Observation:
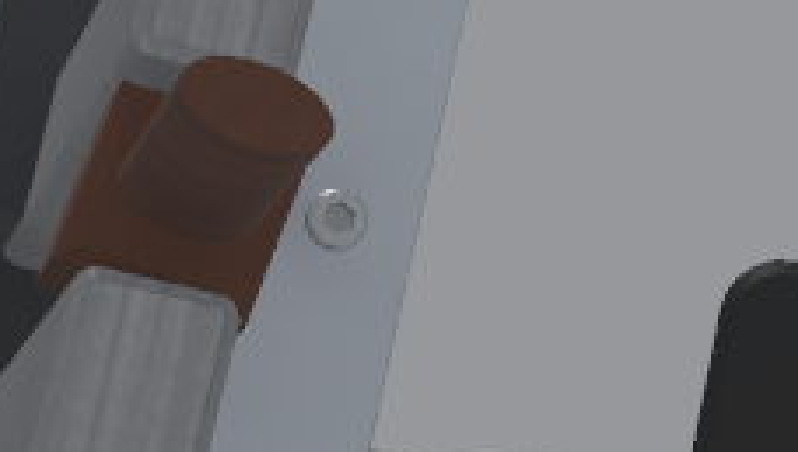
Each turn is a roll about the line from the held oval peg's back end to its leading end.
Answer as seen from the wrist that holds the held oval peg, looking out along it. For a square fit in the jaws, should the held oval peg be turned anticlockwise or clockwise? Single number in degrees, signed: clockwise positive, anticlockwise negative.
+8
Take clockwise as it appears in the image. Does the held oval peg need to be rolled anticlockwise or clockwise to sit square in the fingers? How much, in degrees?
8° anticlockwise
